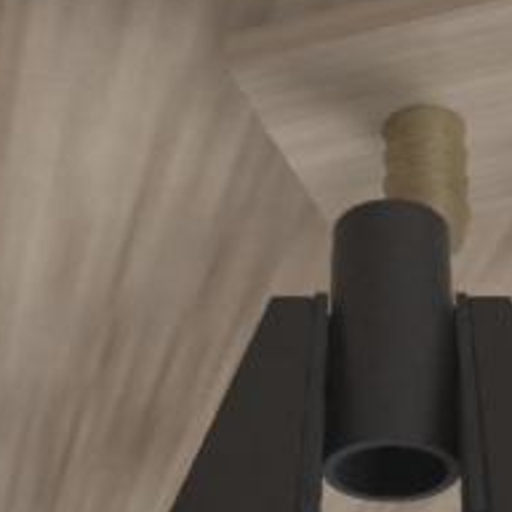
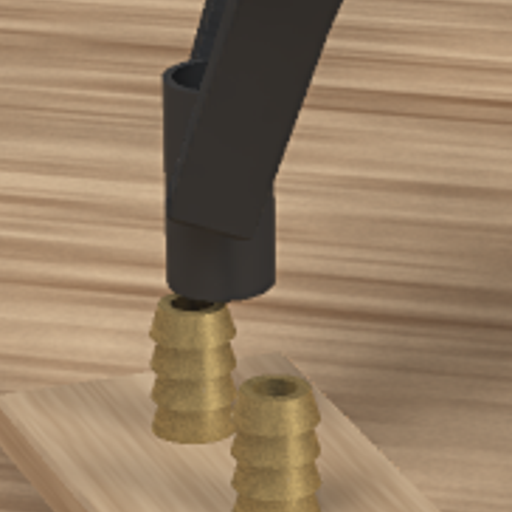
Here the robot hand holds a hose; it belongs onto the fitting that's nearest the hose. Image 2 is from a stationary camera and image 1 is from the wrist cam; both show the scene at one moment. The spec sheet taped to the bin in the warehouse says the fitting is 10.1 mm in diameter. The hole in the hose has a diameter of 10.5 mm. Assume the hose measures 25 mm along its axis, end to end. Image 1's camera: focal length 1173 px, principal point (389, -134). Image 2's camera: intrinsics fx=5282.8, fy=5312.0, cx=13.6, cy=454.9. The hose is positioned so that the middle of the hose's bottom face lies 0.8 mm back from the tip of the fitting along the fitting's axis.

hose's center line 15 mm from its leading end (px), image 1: (391, 364)
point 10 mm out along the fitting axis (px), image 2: (190, 221)

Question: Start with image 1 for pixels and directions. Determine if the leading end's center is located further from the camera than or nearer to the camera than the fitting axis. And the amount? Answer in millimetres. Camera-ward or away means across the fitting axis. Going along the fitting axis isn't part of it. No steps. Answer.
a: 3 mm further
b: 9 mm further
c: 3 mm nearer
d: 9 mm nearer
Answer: c

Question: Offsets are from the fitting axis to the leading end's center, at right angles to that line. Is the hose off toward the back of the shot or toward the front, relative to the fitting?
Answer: Toward the front
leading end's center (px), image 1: (391, 231)
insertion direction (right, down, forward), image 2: [0.03, 0.92, 0.40]
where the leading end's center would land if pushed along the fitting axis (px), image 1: (391, 225)
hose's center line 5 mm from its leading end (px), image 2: (220, 242)
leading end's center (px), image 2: (221, 283)

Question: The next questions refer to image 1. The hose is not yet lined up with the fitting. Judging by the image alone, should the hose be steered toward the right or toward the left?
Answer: Toward the right

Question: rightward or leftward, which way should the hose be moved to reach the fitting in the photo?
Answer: rightward
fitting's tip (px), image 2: (192, 303)
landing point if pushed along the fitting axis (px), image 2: (221, 289)
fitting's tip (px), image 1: (427, 243)
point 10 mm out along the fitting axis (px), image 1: (430, 327)

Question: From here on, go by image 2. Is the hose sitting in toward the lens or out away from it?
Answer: out
